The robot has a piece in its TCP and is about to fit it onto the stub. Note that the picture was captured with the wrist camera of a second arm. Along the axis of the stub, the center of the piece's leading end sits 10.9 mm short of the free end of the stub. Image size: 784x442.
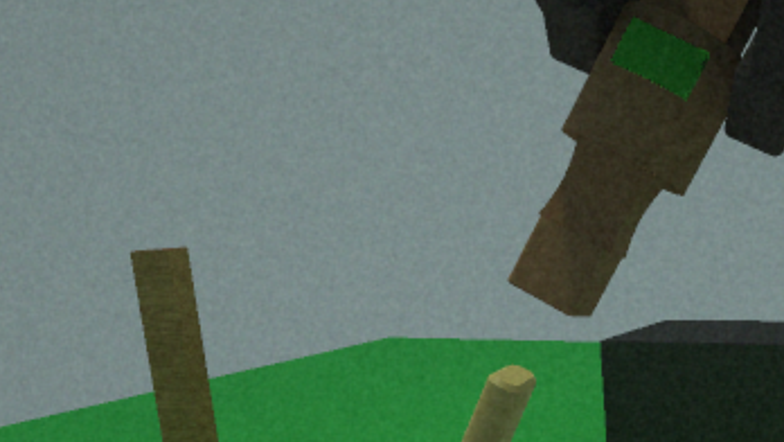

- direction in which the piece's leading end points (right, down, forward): [-0.46, 0.87, 0.19]
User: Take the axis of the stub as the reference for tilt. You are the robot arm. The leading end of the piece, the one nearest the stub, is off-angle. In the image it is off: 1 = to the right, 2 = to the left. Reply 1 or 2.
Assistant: 2
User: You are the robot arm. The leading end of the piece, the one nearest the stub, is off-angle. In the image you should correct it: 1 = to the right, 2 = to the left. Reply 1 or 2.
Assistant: 1
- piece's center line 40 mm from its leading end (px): (701, 12)
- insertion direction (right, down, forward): [-0.38, 0.86, 0.35]
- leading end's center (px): (550, 300)
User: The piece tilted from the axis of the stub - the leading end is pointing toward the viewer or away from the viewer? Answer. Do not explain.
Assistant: toward
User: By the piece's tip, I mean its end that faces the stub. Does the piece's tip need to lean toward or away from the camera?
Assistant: It needs to lean away from the camera.
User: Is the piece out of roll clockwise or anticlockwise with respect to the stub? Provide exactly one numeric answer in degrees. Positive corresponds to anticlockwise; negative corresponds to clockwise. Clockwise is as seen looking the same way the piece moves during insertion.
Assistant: 0.7
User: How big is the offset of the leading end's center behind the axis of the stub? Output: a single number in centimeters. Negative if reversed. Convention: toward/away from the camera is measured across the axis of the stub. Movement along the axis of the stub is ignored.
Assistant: 0.13
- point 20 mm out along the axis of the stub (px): (573, 237)
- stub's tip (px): (515, 374)
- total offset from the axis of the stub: 0.14 cm
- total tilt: 10.1°
